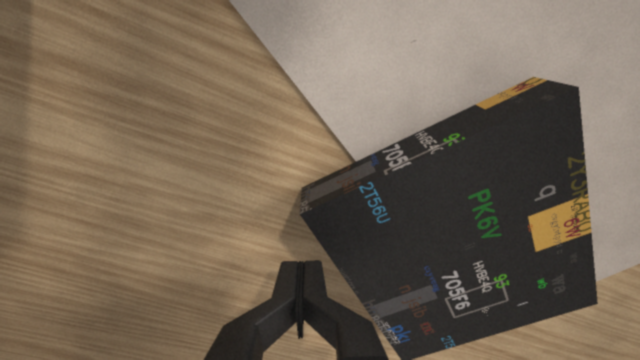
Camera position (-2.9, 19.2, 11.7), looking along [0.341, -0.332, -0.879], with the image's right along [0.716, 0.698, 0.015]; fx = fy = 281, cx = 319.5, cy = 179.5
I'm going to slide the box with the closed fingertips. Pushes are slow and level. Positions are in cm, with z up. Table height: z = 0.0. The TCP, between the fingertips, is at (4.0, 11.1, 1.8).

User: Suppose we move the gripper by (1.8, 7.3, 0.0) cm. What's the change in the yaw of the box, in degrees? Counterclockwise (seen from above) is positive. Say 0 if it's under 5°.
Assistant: -34

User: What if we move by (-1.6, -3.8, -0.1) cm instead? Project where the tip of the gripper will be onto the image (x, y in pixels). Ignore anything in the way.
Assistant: (230, 295)
